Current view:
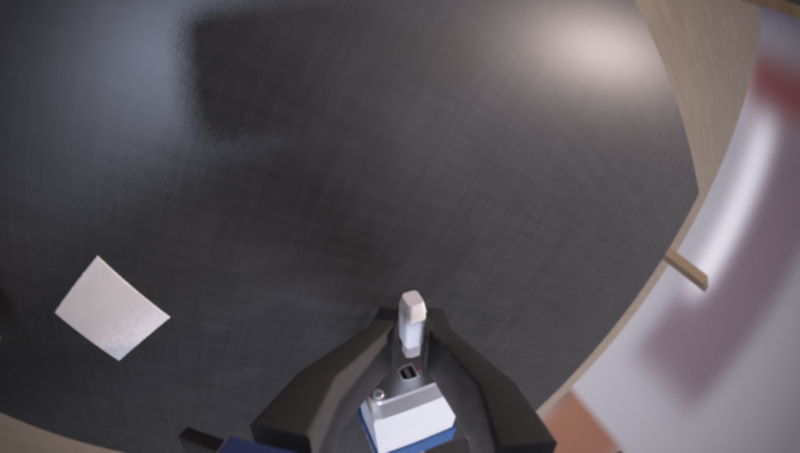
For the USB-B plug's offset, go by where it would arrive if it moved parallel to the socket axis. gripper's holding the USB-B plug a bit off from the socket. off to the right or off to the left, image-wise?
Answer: to the right
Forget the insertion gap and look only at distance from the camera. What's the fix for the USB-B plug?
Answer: Move it toward the camera.
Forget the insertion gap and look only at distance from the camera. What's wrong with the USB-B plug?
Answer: Too far from the camera.
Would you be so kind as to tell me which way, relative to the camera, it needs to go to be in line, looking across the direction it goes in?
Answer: Toward the camera
